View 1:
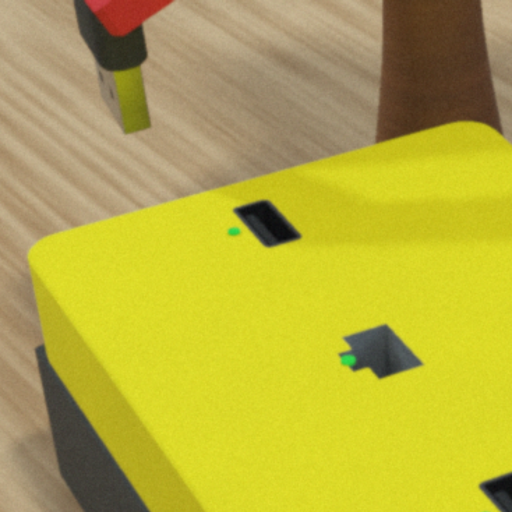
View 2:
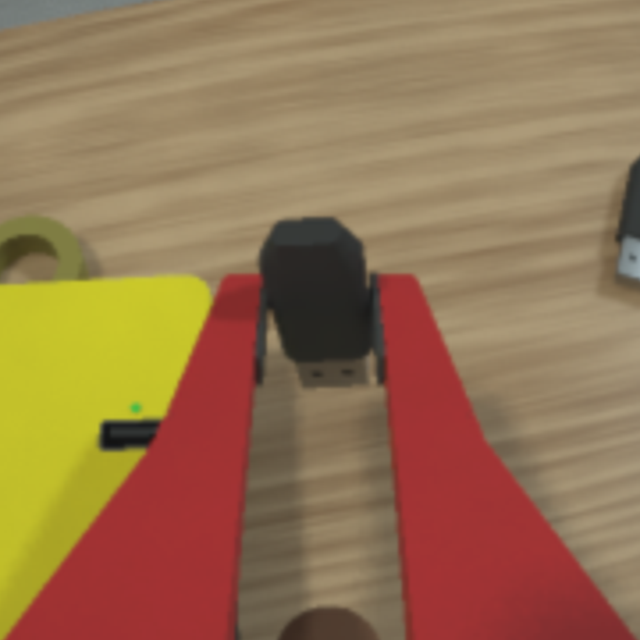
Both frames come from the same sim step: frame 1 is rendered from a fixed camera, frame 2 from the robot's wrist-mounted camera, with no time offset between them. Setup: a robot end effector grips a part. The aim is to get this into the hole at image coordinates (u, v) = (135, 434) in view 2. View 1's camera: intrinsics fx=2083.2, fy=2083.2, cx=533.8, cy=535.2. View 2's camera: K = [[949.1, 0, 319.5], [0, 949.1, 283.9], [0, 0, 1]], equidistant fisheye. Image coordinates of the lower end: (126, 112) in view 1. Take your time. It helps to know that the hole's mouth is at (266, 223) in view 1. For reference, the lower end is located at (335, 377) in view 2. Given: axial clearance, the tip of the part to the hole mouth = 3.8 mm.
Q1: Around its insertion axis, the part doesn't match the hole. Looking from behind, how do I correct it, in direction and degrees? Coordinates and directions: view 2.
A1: Counter-clockwise by 3°
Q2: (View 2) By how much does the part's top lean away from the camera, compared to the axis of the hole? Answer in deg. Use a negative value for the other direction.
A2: 4
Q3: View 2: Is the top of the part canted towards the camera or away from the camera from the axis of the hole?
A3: Away
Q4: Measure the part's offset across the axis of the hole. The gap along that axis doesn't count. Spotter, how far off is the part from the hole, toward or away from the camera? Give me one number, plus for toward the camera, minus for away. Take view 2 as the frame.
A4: -1.2 mm
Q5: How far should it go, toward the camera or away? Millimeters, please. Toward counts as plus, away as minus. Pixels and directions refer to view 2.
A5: +1.2 mm
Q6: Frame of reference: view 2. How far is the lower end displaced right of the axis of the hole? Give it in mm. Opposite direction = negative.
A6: 37.3
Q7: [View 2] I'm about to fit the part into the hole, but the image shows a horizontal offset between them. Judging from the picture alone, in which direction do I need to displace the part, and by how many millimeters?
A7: Left, 37.3 mm.
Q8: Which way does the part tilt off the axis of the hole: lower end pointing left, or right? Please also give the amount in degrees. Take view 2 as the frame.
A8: Right, 5 degrees
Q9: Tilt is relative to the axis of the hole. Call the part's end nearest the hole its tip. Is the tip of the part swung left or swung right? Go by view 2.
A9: It's swung right.
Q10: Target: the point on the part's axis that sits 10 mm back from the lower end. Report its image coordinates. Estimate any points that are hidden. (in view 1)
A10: (116, 57)
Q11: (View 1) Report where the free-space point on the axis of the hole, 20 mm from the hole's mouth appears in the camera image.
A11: (252, 99)
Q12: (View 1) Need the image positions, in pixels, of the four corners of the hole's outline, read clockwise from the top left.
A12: (235, 209), (265, 201), (298, 237), (268, 246)
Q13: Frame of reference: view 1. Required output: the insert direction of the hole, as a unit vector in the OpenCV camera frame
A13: [0.02, 0.78, 0.63]
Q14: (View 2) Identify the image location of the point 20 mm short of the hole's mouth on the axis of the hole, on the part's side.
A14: (113, 387)
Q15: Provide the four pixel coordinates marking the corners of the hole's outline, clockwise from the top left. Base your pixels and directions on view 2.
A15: (102, 423), (169, 421), (168, 445), (101, 447)
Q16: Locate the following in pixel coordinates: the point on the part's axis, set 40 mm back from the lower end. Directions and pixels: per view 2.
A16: (308, 243)
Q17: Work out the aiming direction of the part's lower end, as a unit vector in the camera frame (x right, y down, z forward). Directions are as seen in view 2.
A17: [0.11, 0.56, 0.82]
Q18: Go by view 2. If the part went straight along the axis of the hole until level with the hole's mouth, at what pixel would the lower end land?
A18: (335, 386)
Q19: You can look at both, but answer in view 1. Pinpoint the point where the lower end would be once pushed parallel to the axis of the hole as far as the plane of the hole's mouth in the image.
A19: (129, 134)
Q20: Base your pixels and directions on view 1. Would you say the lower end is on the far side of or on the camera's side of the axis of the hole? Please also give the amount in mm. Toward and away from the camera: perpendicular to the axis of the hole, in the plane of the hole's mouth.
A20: Far side, 32.3 mm
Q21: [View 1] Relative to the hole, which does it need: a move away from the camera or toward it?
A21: toward
